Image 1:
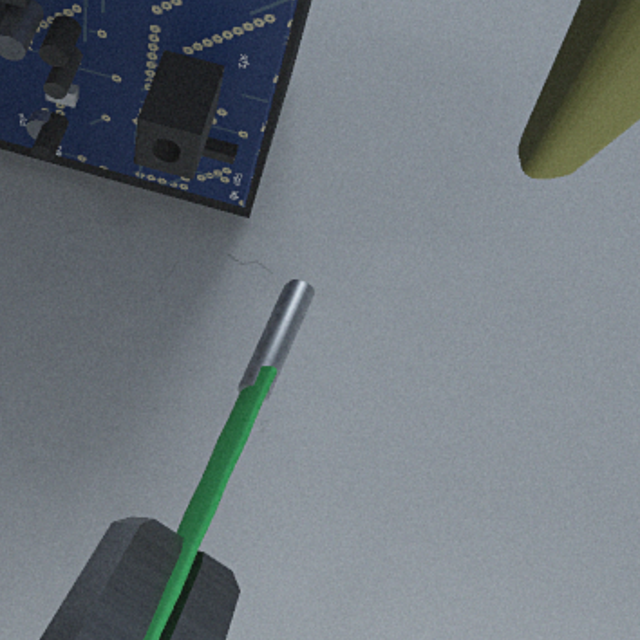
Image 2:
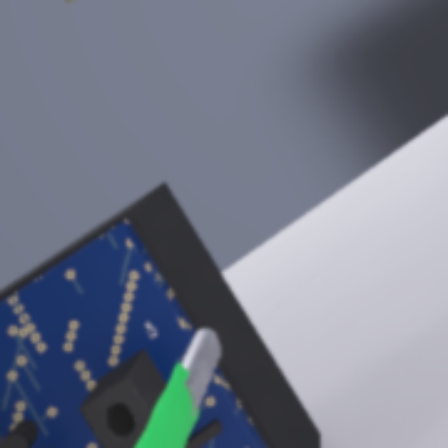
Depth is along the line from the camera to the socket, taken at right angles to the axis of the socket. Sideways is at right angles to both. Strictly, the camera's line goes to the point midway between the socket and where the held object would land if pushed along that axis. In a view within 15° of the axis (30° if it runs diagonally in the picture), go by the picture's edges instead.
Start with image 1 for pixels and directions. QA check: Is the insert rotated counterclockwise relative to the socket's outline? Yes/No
No
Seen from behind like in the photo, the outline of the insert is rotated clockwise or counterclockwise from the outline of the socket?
clockwise
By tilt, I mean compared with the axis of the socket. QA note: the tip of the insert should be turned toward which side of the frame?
Left
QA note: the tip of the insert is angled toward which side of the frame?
Right
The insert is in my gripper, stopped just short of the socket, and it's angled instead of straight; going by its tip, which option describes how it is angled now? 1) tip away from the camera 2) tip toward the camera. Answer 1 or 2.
2
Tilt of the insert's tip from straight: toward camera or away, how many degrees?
Toward, 5°
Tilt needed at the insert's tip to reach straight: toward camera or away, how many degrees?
Away, 5°
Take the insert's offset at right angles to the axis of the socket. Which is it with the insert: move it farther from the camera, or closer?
Move it farther from the camera, 7.1 mm.
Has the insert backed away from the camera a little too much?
No
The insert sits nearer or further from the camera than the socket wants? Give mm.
Nearer, 7.1 mm.
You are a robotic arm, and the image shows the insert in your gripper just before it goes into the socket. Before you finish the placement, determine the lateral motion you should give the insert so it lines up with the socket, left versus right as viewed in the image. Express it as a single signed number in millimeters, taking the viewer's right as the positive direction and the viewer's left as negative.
-25.3 mm
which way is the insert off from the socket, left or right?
right
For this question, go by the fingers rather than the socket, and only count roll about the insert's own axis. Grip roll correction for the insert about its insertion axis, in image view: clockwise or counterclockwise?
clockwise
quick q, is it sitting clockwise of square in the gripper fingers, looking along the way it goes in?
no
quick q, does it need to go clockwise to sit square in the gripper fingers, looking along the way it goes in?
yes
